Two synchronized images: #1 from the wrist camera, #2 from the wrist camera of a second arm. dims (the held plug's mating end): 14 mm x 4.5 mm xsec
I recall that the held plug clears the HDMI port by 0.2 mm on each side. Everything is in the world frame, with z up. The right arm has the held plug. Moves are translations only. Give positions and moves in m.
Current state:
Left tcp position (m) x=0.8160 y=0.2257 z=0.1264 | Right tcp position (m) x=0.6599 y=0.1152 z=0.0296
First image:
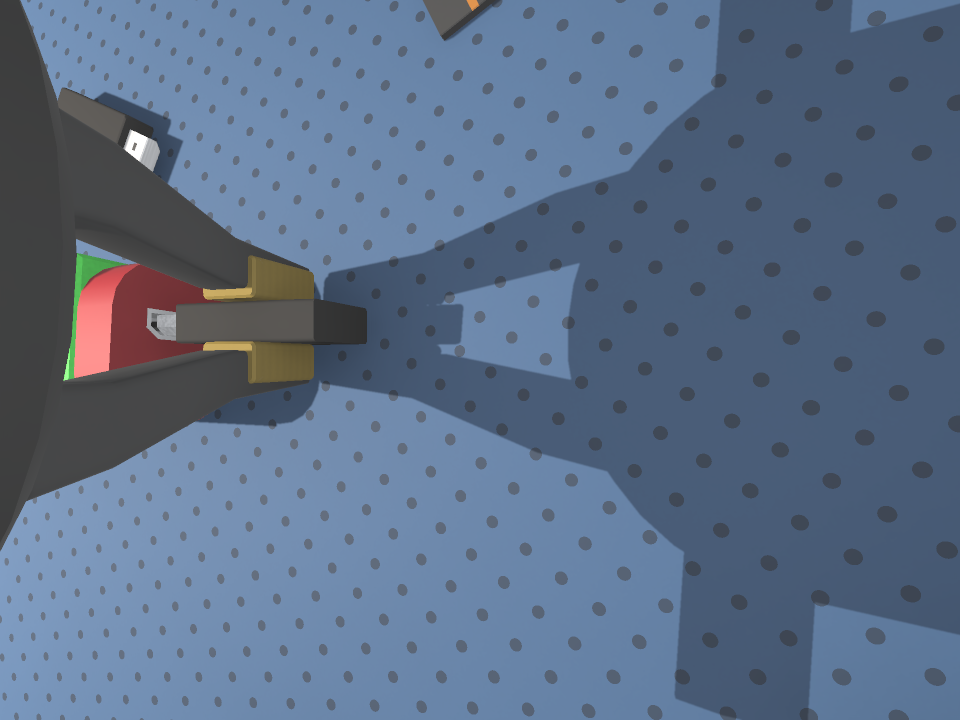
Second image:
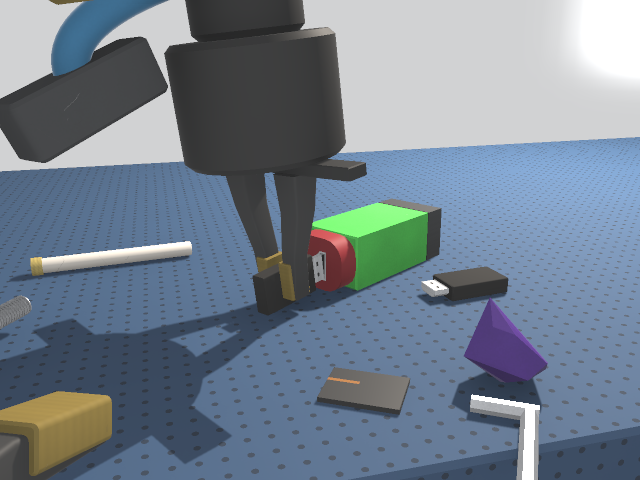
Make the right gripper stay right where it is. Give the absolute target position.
x=0.6599 y=0.1152 z=0.0296
